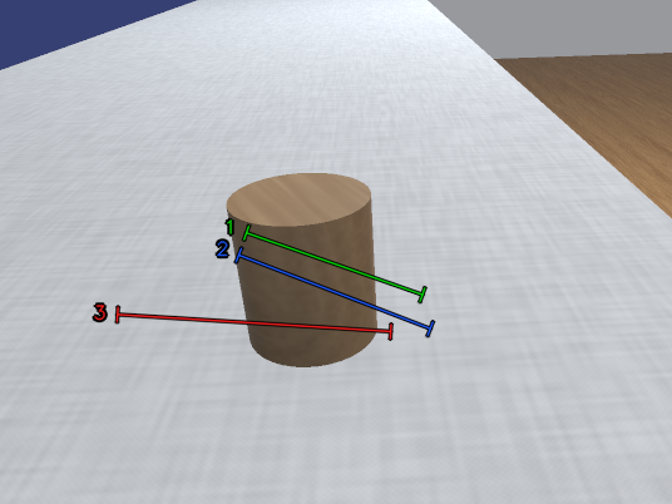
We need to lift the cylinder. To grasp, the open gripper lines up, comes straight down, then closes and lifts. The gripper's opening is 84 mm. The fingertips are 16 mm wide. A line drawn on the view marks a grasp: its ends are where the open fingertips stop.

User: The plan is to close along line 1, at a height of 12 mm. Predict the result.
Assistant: A finger catches its edge, and pushes it aside.
